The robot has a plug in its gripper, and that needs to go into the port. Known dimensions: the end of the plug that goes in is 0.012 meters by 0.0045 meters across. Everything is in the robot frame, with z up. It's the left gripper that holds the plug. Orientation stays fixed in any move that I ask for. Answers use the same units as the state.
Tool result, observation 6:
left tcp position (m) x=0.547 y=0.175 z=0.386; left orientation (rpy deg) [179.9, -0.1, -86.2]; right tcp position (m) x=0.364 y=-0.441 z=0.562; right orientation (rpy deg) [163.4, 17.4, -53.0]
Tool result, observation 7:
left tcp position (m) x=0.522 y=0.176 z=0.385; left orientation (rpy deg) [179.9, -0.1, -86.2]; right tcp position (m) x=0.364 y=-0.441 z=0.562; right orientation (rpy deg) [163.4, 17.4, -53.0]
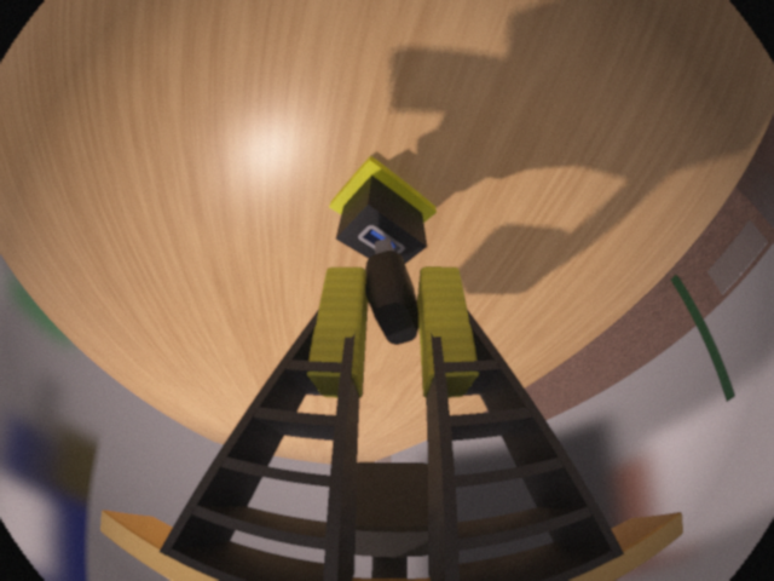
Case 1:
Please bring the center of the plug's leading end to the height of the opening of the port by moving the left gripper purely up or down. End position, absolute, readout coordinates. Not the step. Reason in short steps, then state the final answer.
Now at x=0.522 y=0.176 z=0.385
Move by x=0.000 y=0.000 z=-0.004
x: 0.522 + 0.000 = 0.522
y: 0.176 + 0.000 = 0.176
z: 0.385 - 0.004 = 0.381
Answer: x=0.522 y=0.176 z=0.381
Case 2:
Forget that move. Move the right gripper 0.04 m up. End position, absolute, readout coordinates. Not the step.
x=0.364 y=-0.441 z=0.602
